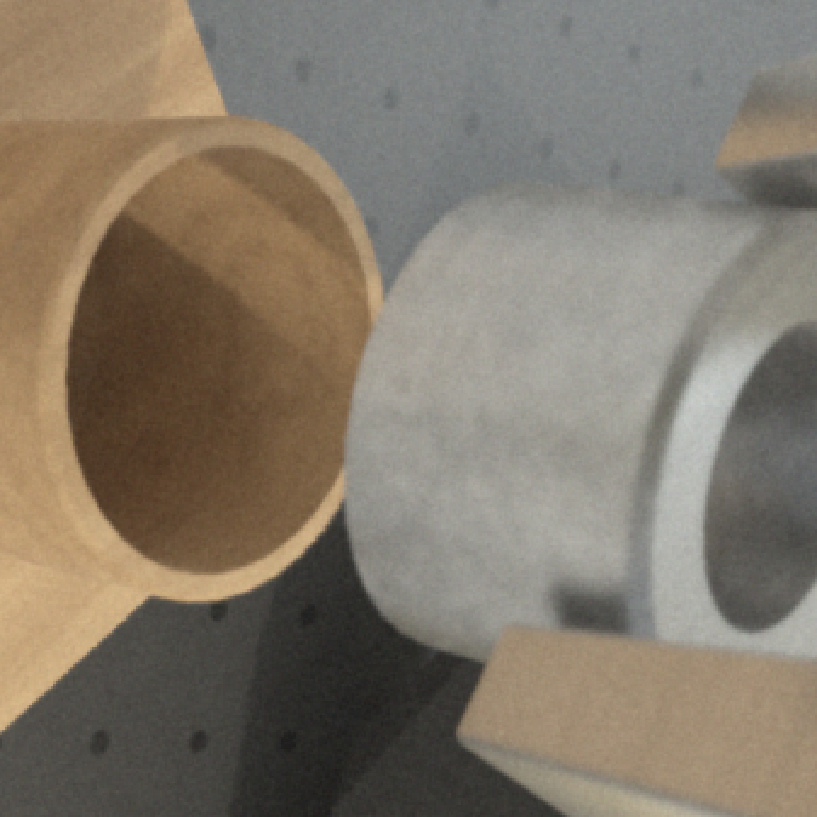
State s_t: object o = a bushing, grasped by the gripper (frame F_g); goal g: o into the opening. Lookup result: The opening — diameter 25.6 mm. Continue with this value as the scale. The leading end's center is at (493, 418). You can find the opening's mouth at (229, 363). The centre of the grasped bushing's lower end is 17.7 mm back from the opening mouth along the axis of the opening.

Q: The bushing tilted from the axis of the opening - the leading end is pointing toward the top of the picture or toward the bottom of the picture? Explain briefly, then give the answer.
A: Leading end at (493, 418)
10 mm back along its center line: (666, 454)
If it were straight, that would be at (662, 440)
The difference has a component of 13.5 px toward the bottom of the picture
At about 20.43 px/mm, that's 13.5 / 20.43 = 0.7 mm
Its back end leans asin(0.7 / 10) = 4° that way, so its leading end points toward the top of the picture
Answer: up
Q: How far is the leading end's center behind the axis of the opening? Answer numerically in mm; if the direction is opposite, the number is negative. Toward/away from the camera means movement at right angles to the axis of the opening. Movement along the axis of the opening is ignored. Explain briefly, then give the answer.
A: Leading end at (493, 418), opening at (229, 363)
Gap along the axis ≈ 17.7 mm
Pushed straight in, it lands at (250, 387)
Its miss has a component of 24.7 px away from the viewer
Scale that way ≈ 11.68 px/mm
Offset = 24.7 / 11.68 = 2.1 mm
Answer: 2.1
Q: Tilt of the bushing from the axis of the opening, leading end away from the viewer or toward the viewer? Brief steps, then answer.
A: If it were straight, the bushing would be seen about 53° from end-on
It's seen about 57° from end-on
Its back end leans 57 - 53 = 4° away from the viewer, so its leading end points toward the viewer
Answer: toward
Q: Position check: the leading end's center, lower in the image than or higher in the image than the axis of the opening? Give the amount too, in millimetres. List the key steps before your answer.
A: Leading end at (493, 418), opening at (229, 363)
Gap along the axis ≈ 17.7 mm
Pushed straight in, it lands at (250, 387)
Its miss has a component of 20.9 px toward the bottom of the picture
Scale that way ≈ 16.74 px/mm
Offset = 20.9 / 16.74 = 1.2 mm
Answer: lower, 1.2 mm
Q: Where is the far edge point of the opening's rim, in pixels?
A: (368, 381)
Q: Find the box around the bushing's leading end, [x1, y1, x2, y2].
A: [344, 183, 621, 645]
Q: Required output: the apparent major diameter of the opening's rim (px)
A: 430 px
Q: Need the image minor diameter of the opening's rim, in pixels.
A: 302 px
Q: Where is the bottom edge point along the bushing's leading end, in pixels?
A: (447, 645)
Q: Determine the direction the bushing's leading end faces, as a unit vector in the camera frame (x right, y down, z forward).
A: [-0.65, -0.20, 0.73]
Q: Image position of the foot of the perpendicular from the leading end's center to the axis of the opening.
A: (472, 392)
